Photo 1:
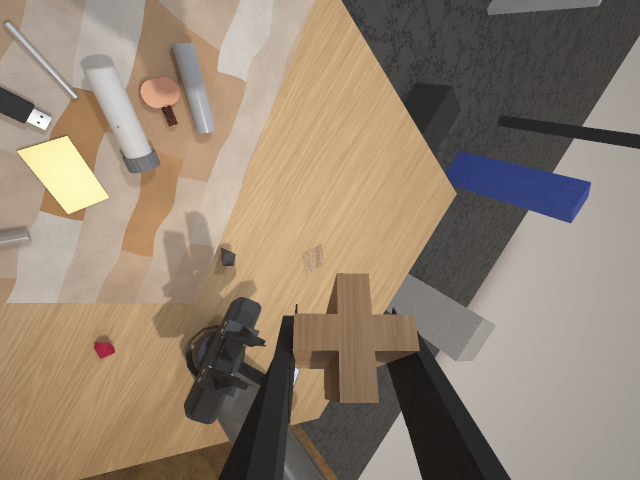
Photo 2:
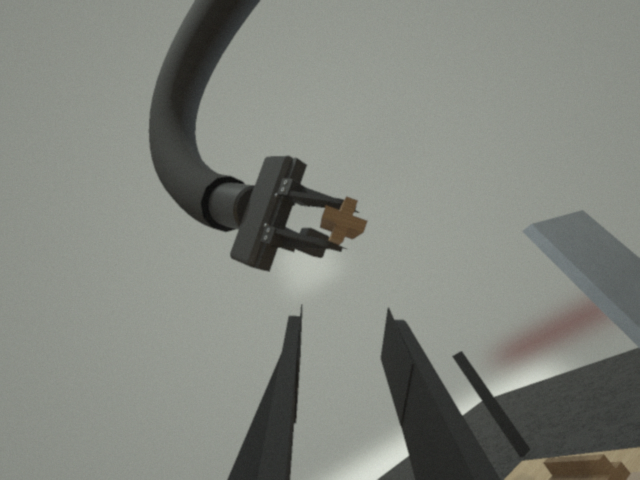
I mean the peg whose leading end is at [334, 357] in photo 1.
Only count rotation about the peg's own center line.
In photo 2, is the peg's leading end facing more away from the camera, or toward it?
toward
